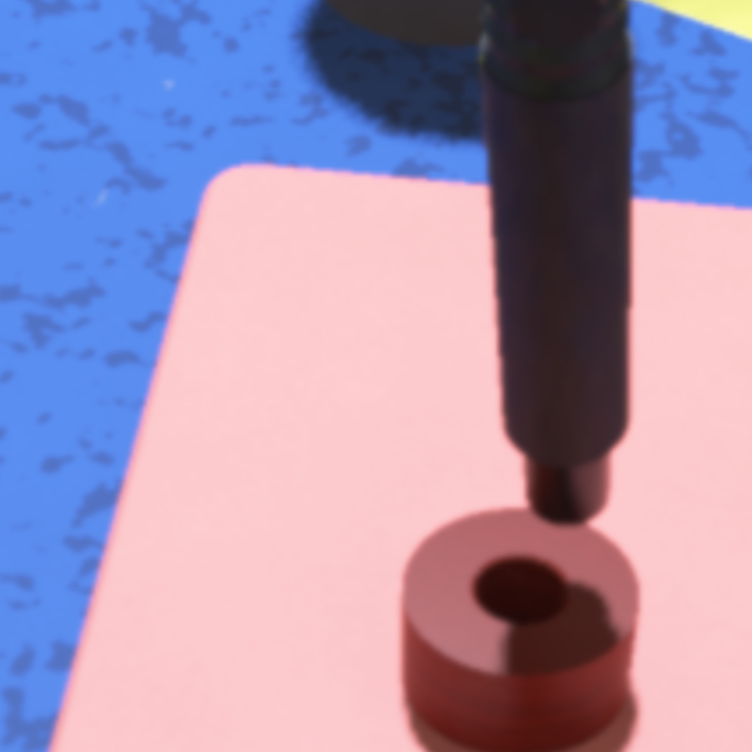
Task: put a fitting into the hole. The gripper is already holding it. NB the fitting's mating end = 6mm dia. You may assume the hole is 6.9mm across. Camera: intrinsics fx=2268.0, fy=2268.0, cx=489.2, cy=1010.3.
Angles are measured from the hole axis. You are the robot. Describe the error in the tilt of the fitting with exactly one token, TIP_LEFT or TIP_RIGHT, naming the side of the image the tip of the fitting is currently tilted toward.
TIP_RIGHT

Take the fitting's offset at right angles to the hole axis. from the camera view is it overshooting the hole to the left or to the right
to the right

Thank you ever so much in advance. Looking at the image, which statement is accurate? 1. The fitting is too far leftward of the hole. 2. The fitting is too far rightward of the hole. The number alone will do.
2

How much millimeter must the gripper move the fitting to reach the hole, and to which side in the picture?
3 mm to the left

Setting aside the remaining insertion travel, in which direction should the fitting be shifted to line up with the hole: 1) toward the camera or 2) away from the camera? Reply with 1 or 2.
1

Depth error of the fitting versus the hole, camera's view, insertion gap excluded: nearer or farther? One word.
farther

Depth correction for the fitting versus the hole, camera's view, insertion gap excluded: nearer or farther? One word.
nearer

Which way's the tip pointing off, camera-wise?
Away from the camera.
